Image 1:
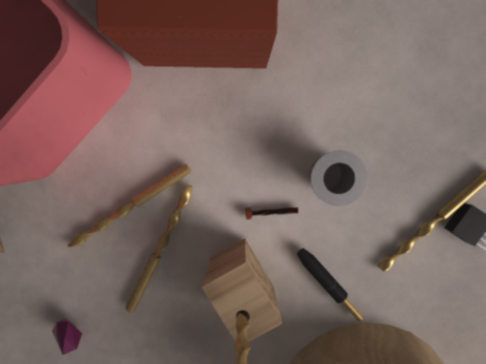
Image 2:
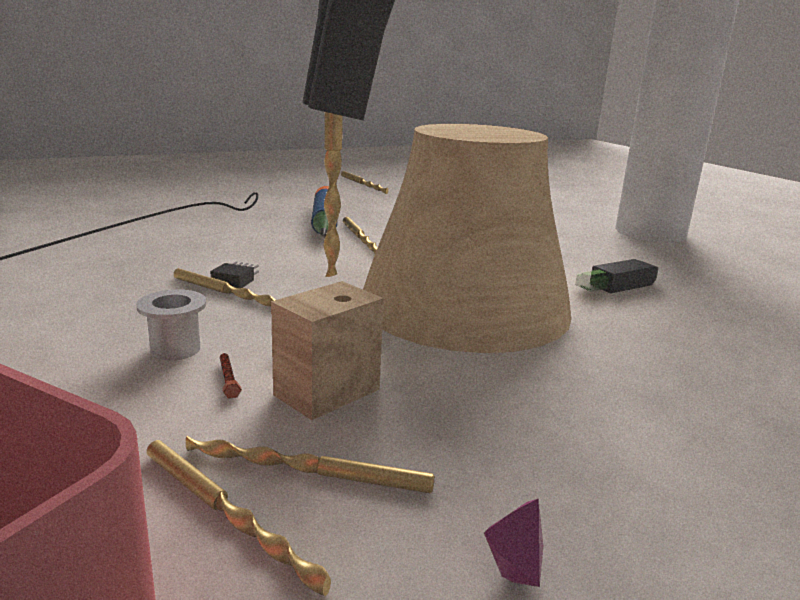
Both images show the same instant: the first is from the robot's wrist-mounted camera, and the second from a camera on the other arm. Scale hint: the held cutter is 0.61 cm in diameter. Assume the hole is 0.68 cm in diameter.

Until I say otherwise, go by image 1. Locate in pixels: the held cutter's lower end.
(242, 318)

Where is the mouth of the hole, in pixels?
(242, 316)

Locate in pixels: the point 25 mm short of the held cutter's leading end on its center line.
(242, 355)

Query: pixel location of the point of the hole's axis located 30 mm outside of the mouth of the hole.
(242, 358)

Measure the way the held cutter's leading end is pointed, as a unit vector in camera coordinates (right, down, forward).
[0.00, -0.11, 0.99]

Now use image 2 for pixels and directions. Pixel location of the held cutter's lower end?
(331, 274)

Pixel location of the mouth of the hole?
(342, 298)

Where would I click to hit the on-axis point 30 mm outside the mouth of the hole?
(344, 222)

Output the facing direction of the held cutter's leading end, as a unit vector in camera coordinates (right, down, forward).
[-0.05, 0.93, 0.37]

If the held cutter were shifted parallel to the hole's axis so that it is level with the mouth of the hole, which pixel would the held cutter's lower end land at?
(331, 299)

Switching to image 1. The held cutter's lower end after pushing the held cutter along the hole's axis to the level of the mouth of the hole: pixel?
(242, 307)

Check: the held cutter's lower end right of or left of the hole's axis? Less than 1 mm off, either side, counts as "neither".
neither

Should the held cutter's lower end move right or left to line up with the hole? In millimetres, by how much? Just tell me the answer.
Left, 0.2 mm

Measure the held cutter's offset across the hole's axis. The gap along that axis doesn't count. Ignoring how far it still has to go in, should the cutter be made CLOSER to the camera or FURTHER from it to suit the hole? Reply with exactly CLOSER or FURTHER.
FURTHER

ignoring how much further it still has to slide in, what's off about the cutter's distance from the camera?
it's too close

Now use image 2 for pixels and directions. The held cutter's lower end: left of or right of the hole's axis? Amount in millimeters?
Left, 4.4 mm

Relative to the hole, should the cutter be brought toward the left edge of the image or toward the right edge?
It should be brought toward the right edge.
